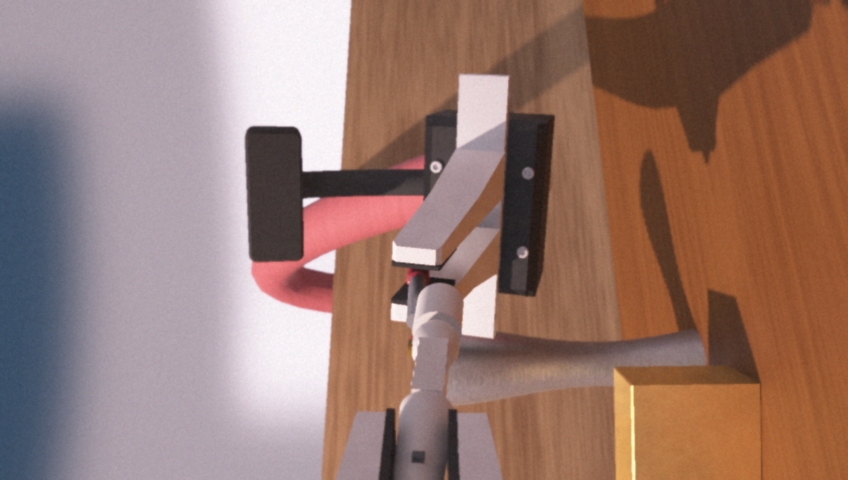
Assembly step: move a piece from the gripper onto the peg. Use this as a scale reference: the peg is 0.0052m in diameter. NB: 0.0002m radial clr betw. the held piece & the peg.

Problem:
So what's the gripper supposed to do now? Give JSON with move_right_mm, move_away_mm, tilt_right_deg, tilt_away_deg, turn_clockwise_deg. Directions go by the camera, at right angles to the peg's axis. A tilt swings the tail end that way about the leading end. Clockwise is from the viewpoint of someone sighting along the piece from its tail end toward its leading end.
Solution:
{"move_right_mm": -6.4, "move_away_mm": 8.2, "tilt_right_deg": 4, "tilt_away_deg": -1, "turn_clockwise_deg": 0}
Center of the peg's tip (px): [415, 321]
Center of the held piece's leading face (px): [440, 302]
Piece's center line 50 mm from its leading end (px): [423, 442]
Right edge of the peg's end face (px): [425, 321]
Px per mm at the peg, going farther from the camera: 3.2
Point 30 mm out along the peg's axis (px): [411, 394]
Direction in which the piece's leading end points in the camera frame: [0.09, -0.46, 0.88]
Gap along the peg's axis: 3.2 mm
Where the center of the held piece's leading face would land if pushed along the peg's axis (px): [440, 295]
